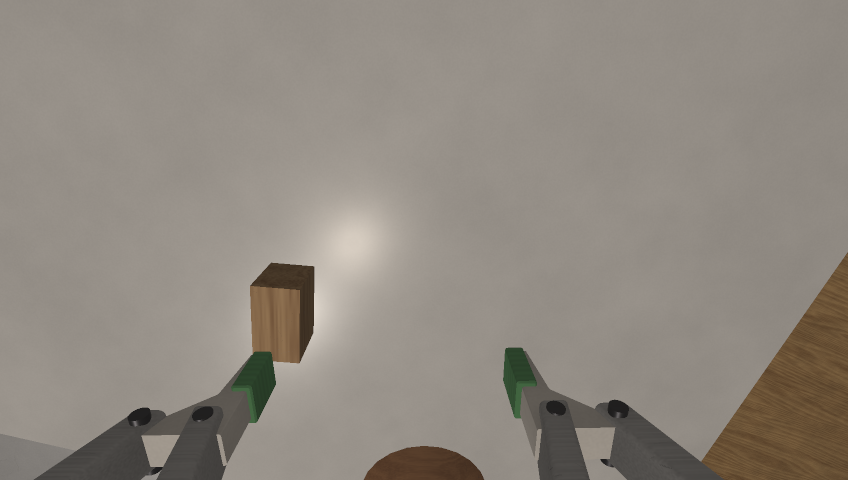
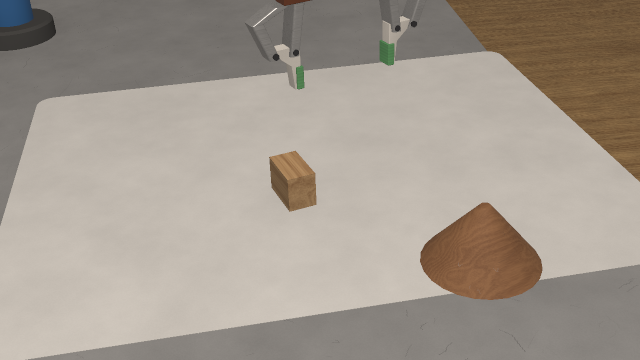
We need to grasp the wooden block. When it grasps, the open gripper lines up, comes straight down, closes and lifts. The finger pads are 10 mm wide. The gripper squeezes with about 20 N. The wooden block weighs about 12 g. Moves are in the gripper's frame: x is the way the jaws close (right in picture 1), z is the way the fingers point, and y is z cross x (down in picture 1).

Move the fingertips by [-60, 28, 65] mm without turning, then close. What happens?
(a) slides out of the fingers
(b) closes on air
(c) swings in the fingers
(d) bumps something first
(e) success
e
